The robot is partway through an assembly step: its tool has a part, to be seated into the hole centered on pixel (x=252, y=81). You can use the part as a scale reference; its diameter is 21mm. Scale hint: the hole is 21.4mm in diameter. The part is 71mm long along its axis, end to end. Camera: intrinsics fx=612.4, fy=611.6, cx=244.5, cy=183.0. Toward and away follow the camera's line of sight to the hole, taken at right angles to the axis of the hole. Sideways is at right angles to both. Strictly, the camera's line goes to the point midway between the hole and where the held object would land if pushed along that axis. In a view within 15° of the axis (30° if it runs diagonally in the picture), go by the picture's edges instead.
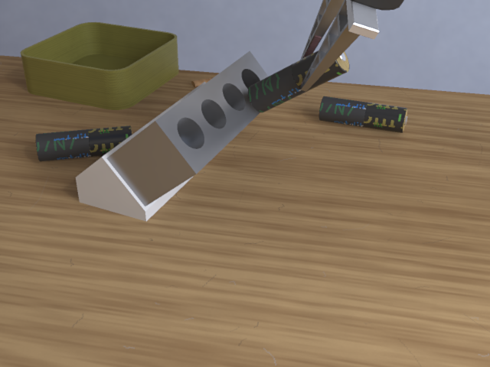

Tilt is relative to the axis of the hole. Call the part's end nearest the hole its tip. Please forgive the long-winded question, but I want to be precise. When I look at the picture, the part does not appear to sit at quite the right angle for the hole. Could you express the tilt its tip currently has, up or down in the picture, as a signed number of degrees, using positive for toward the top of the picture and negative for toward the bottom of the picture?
+7°

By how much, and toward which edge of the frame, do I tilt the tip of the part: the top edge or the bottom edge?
7° toward the bottom edge

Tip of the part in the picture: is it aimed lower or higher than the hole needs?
higher

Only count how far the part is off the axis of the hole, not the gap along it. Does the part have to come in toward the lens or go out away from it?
out

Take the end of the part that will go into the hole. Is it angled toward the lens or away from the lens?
Toward the lens

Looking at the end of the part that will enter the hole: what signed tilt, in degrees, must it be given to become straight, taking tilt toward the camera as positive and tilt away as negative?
-2°

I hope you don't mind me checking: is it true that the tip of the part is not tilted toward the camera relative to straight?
No

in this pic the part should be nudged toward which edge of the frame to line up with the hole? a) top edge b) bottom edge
a

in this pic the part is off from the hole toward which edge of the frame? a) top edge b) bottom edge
b
